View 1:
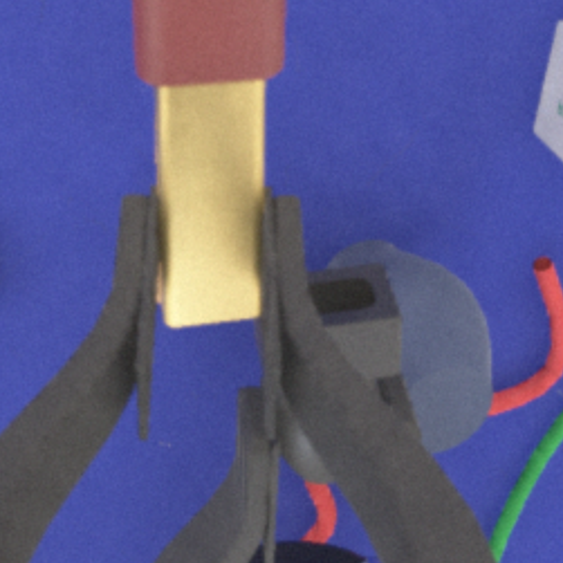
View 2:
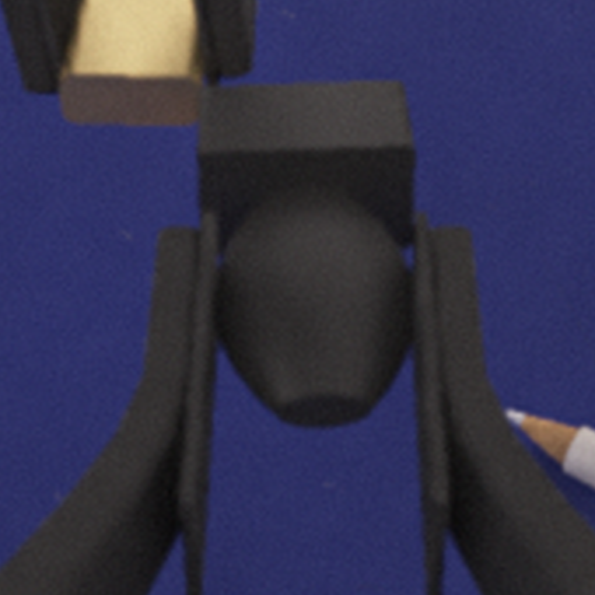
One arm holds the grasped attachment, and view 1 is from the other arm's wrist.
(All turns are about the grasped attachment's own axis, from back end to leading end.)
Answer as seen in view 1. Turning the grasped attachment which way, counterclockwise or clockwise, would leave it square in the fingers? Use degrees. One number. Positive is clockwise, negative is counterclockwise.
0

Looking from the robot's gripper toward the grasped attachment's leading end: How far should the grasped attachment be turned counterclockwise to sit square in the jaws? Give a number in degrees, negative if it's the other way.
0
